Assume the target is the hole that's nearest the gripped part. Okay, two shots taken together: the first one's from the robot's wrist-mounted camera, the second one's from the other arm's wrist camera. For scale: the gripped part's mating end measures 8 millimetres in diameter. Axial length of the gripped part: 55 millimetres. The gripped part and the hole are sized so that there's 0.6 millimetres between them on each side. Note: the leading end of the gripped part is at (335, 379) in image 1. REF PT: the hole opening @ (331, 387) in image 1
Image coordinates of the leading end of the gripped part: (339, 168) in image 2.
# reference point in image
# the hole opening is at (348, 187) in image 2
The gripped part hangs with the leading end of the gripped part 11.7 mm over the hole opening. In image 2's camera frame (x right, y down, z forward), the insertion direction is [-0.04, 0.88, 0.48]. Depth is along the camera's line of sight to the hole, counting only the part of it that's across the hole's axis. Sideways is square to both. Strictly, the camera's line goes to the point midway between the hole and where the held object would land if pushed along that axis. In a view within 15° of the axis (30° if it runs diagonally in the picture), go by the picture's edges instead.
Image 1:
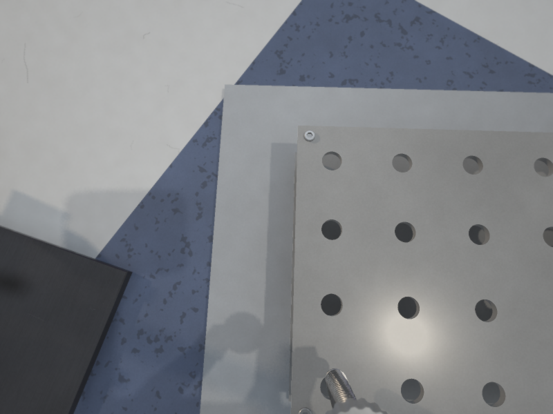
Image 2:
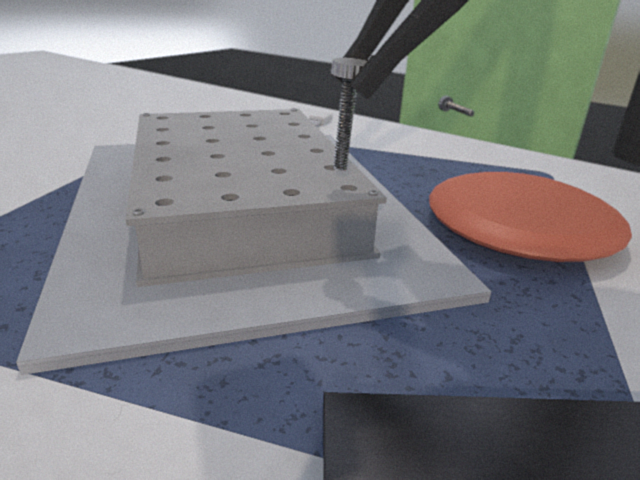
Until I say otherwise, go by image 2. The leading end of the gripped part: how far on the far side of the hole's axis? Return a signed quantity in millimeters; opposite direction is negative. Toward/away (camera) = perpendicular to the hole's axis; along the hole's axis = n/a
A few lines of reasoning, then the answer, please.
Image 2: tip at (339, 168), hole at (348, 187)
Image 1: tip at (335, 379), hole at (331, 387)
Let g be the gap along the axis, d the offset away from image 2's camera, and s the offset to the right in image 2
s ≈ -5.5 mm
In image 2 it looks 10.0 mm out along the axis: 0.92 g + 0.38 d = 10.0
In image 1 it looks 2.7 mm across the axis (right is positive): 0.65 d - 0.76 s = 2.7
Solving: g = 11.8 mm, d = -2.3 mm
Final answer: -2.3
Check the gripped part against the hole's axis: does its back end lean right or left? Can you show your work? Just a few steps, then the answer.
Tip at (339, 168)
50 mm back along its center line: (351, 71)
If it were straight, that would be at (345, 70)
The difference has a component of 5.5 px right
At about 2.07 px/mm, that's 5.5 / 2.07 = 2.7 mm
Its back end leans asin(2.7 / 50) = 3° that way, so its tip points left
Final answer: Right
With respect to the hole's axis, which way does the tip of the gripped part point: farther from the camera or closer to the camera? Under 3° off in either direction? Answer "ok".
ok
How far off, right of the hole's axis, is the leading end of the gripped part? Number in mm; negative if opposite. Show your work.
Tip at (339, 168), hole at (348, 187)
Gap along the axis ≈ 11.7 mm
Pushed straight in, it lands at (338, 188)
Its miss has a component of 10.1 px left
Scale that way ≈ 1.83 px/mm
Offset = 10.1 / 1.83 = 5.5 mm
Final answer: -5.5
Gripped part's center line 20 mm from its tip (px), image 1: (342, 398)
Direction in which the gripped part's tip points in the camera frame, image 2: [-0.09, 0.86, 0.50]
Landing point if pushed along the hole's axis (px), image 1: (331, 371)
